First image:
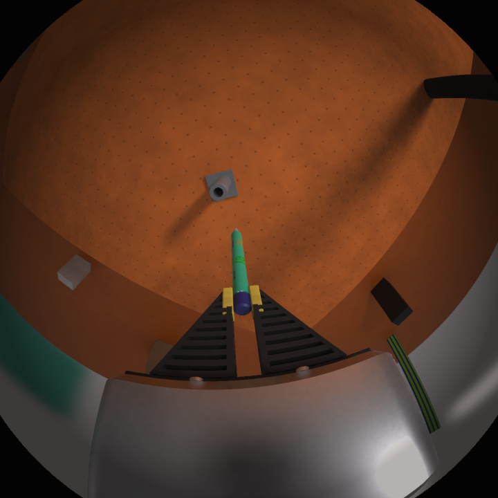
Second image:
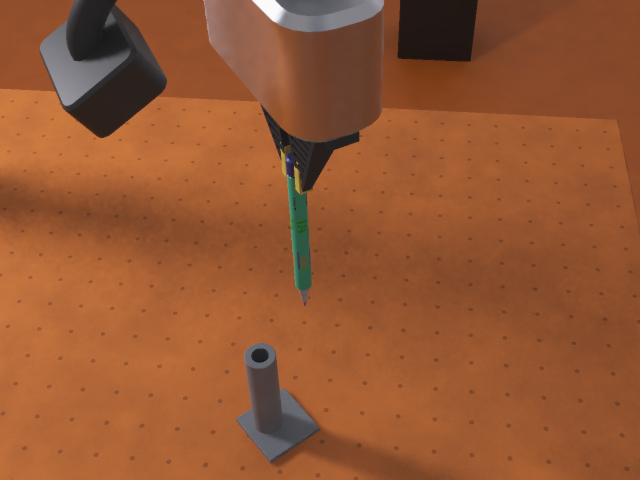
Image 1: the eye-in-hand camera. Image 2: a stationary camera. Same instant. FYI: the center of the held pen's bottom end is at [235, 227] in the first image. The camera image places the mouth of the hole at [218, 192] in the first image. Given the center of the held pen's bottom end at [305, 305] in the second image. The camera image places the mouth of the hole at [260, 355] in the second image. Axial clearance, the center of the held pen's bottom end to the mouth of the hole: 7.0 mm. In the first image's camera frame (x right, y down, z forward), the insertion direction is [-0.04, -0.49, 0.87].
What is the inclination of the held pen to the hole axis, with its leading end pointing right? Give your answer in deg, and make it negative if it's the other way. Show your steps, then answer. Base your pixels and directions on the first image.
Leading end at [235, 227]
50 mm back along its center line: [237, 252]
If it were straight, that would be at [234, 251]
The difference has a component of 3.5 px right
At about 1.25 px/mm, that's 3.5 / 1.25 = 2.8 mm
Its rear end leans asin(2.8 / 50) = 3° that way, so its leading end points left
Answer: -3
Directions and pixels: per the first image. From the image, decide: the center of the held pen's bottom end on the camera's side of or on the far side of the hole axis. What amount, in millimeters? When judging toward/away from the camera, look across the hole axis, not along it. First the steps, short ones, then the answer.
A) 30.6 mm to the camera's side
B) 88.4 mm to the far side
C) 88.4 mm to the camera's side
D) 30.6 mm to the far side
The first image: leading end at [235, 227], hole at [218, 192]
The second image: leading end at [305, 305], hole at [260, 355]
Let g be the gap along the axis, d the offset away from the first image's camera, and s the offset to the right in the first image
s ≈ 25.7 mm
In the first image it looks 22.9 mm out along the axis: 0.23 g + 0.93 d - 0.28 s = 22.9
In the second image it looks 25.5 mm out along the axis: 0.6 g + 0.02 d + 0.8 s = 25.5
Solving: g = 7.2 mm, d = 30.6 mm
Answer: D
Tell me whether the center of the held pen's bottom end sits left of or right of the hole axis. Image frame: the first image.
right
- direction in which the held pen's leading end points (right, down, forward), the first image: [-0.09, -0.50, 0.86]
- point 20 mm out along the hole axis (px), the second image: [257, 334]
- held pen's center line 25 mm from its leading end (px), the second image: [303, 275]
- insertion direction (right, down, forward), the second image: [0.02, 0.69, 0.72]
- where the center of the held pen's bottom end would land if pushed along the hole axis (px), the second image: [305, 313]
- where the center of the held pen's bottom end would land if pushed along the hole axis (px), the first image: [235, 225]
